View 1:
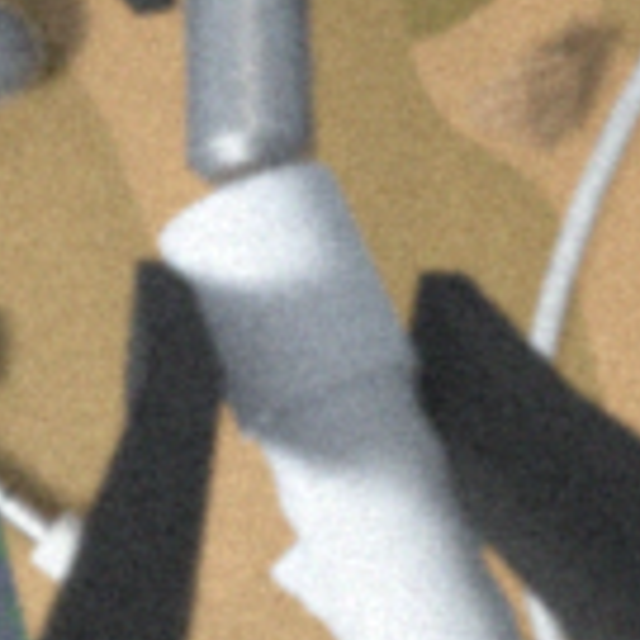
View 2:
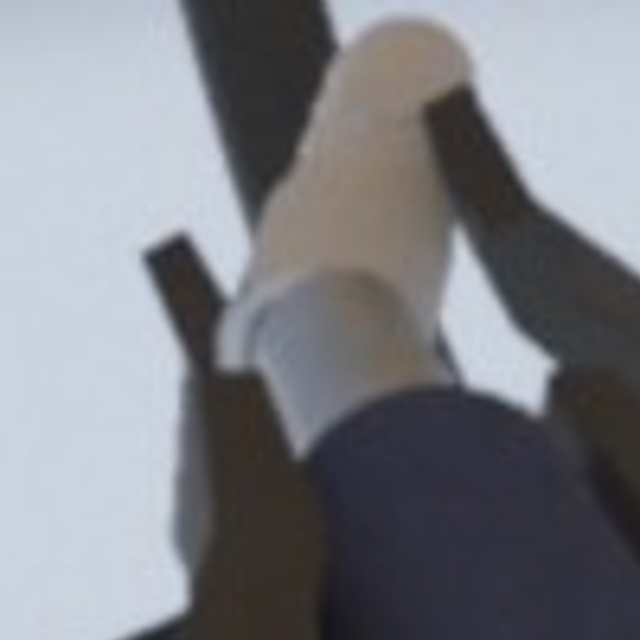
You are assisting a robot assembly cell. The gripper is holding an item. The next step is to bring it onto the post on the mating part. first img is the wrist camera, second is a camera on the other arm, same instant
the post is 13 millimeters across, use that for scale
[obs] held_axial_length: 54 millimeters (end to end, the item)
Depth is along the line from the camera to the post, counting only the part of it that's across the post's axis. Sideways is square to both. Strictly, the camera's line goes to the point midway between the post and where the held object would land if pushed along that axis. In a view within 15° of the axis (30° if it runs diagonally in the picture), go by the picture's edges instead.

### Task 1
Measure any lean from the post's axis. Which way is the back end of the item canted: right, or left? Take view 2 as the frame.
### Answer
It's canted right.

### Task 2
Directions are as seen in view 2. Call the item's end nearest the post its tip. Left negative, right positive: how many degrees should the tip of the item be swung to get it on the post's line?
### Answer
21°

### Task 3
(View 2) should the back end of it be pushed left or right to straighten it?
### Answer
left

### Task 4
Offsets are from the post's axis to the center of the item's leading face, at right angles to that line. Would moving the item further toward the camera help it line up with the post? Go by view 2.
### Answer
Yes
